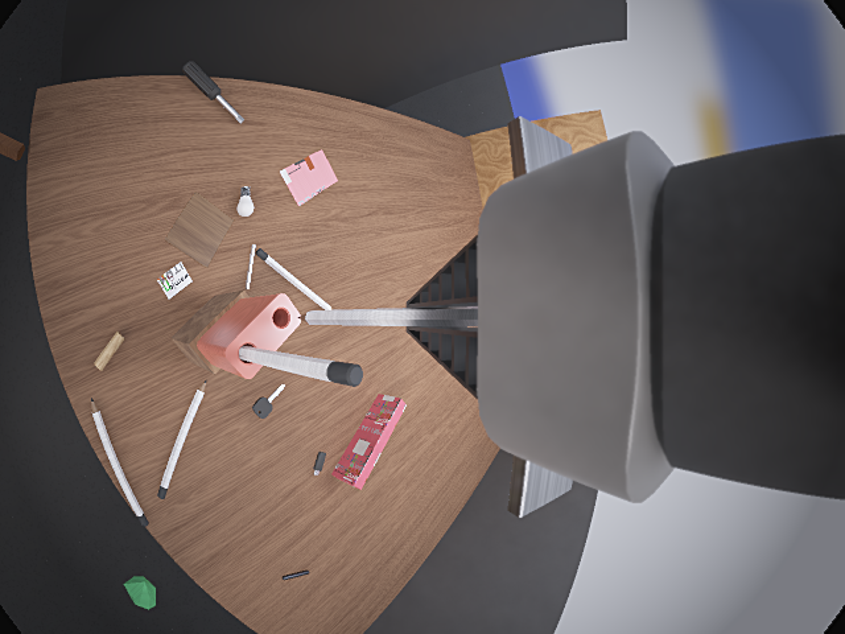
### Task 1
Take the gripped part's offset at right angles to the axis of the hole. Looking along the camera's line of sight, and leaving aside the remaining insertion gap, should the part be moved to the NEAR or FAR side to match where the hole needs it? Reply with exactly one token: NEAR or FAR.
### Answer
NEAR
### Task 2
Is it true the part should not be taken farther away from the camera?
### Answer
Yes
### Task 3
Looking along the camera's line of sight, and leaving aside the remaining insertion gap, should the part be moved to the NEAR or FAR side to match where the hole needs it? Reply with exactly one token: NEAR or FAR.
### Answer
NEAR
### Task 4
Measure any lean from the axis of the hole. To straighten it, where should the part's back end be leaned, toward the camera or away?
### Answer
It should be leaned toward the camera.
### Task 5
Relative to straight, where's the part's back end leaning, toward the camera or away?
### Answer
It's leaning away from the camera.
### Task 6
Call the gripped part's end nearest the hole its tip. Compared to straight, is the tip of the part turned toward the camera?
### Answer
Yes
